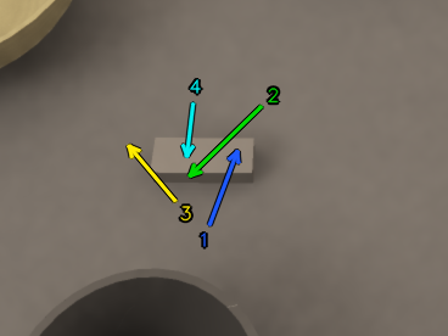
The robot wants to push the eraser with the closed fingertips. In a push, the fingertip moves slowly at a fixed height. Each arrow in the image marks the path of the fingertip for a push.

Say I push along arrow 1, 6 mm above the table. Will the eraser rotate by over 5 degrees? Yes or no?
Yes
